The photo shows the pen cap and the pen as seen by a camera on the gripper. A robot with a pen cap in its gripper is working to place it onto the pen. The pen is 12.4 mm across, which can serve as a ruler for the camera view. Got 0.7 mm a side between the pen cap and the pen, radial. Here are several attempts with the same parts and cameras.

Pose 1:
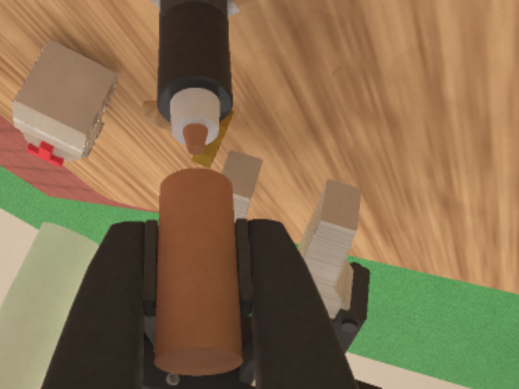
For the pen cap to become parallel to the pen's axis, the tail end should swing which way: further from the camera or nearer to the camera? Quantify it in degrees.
0°

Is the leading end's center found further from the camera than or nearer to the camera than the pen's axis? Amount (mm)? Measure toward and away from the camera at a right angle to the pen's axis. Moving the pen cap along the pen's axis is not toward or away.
0 mm

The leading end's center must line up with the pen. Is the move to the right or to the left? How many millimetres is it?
0 mm

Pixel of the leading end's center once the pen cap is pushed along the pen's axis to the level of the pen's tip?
[195, 150]

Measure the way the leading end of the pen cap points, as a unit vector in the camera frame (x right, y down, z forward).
[-0.01, -0.82, 0.58]

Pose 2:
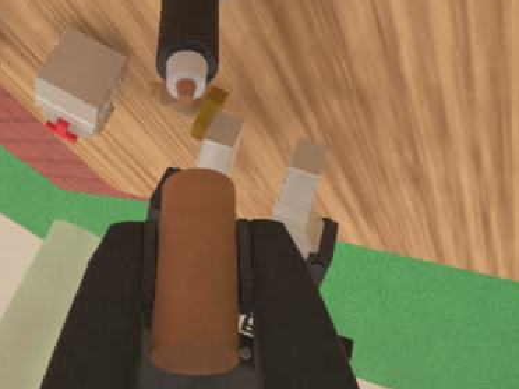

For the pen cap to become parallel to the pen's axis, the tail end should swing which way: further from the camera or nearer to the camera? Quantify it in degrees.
Further, 1°

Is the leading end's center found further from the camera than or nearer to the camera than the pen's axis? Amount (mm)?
Nearer, 13 mm

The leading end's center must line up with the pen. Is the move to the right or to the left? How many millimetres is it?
Left, 4 mm

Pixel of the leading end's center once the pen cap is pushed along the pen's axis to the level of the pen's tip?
[202, 65]

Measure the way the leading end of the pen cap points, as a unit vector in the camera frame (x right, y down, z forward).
[0.02, -0.79, 0.61]

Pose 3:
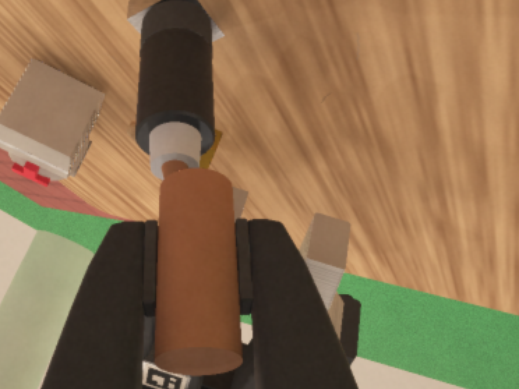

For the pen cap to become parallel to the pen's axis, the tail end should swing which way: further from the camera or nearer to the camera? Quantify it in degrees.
0°

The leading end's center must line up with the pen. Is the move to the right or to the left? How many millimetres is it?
Left, 5 mm

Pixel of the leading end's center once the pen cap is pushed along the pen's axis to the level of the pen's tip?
[196, 188]

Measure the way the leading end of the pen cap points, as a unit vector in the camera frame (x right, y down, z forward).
[-0.01, -0.82, 0.58]

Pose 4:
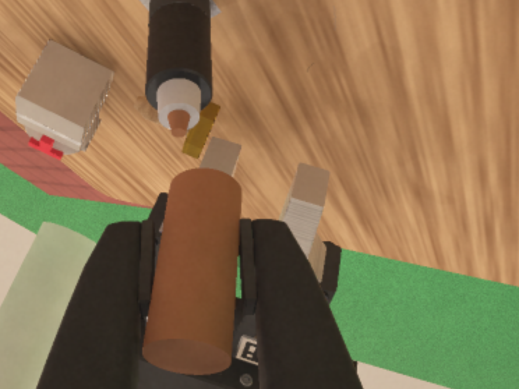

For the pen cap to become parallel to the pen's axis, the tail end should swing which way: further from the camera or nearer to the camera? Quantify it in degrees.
Further, 3°

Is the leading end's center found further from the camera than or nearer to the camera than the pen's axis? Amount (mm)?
Nearer, 10 mm

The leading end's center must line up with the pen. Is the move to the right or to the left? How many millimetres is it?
Left, 6 mm

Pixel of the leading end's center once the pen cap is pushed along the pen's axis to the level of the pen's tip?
[203, 105]

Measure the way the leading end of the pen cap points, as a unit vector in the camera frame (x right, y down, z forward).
[0.10, -0.78, 0.62]

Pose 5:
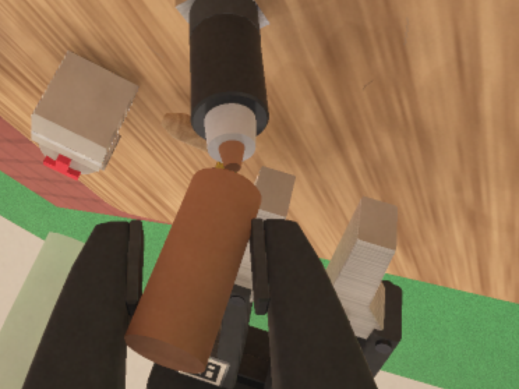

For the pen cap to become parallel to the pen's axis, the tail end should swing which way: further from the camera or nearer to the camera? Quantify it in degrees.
Nearer, 1°

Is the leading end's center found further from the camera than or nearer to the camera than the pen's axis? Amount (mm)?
Further, 1 mm

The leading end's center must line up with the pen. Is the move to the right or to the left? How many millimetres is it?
Right, 2 mm

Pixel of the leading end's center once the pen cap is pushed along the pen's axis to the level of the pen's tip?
[225, 170]

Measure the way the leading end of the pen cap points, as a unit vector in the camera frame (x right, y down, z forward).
[0.33, -0.79, 0.52]
